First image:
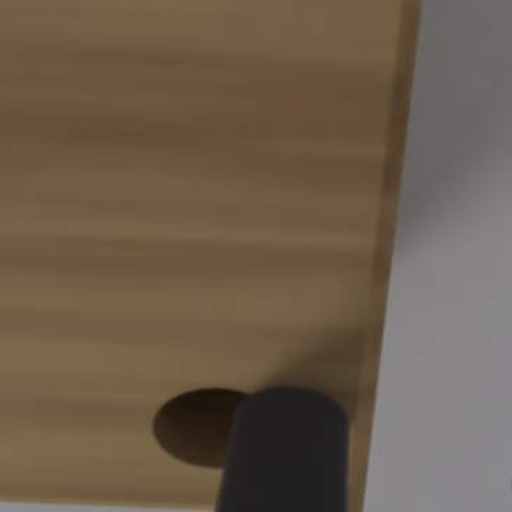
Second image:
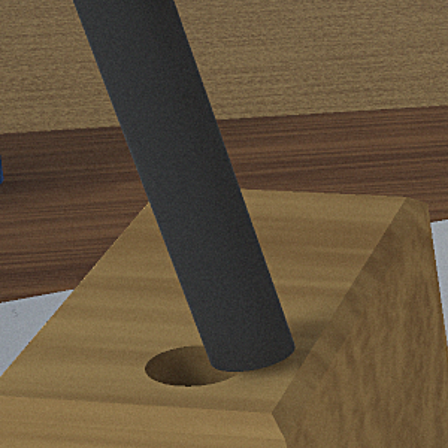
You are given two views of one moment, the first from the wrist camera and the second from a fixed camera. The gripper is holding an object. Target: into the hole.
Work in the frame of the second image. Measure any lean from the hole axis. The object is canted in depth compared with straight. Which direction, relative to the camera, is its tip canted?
Toward the camera
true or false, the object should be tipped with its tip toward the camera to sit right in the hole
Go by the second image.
false
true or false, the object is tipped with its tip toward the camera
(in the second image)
true
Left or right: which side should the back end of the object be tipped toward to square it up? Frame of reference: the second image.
Right
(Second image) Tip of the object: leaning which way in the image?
Right
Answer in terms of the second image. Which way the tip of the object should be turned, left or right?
It should be turned to the left.
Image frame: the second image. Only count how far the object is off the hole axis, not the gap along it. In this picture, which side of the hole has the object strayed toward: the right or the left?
It has strayed toward the right.
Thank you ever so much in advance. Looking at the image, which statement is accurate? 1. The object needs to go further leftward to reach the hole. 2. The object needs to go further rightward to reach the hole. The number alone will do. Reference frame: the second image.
1
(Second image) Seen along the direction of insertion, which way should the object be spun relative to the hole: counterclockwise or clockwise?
It should be spun clockwise.
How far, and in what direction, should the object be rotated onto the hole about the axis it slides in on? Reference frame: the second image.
3 degrees clockwise
